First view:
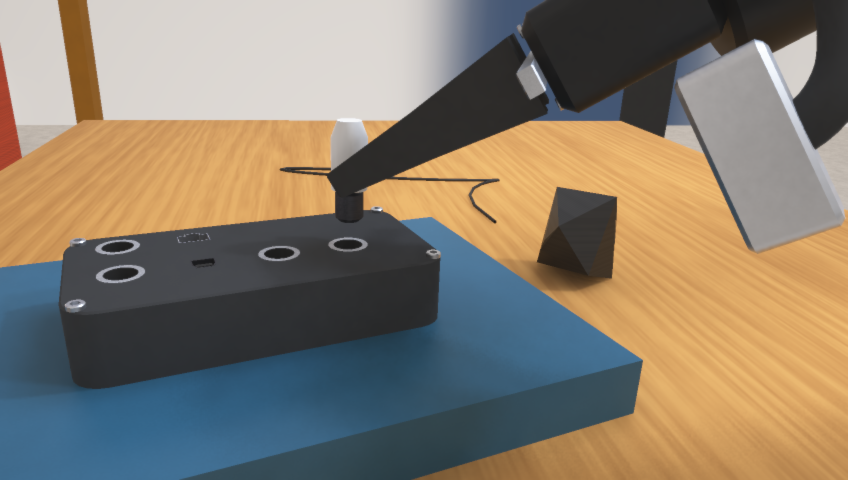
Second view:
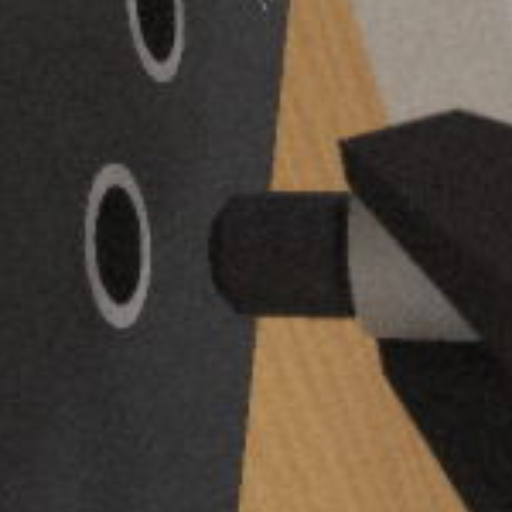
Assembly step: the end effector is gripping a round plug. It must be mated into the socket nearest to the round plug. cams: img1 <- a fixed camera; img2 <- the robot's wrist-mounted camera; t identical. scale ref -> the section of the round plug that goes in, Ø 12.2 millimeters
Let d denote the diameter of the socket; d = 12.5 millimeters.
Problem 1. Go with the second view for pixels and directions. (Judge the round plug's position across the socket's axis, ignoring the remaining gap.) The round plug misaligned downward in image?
Yes
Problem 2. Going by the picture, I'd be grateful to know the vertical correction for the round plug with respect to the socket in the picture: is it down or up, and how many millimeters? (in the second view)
Up, 1 mm
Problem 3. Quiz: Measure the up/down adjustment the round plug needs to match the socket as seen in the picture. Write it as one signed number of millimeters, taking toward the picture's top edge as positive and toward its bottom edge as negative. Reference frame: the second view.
+1 mm
